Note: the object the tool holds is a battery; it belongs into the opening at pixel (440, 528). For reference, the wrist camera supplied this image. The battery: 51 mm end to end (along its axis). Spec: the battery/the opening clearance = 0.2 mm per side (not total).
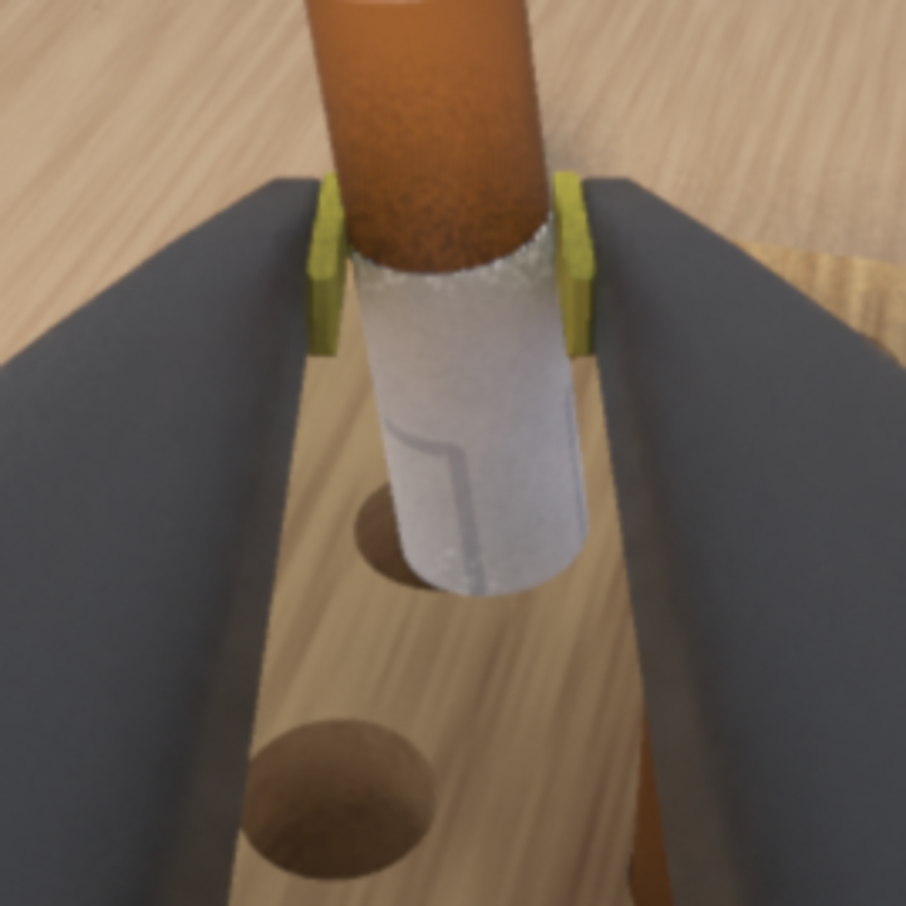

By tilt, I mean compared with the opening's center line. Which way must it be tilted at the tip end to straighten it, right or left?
left

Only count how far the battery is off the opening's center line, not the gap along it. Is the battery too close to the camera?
Yes.

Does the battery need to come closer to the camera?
No.

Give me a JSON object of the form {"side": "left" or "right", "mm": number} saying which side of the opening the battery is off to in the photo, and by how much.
{"side": "right", "mm": 4.4}

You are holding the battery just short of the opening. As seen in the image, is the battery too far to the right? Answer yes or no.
Yes

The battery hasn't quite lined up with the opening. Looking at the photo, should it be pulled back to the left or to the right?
It should be pulled back to the left.
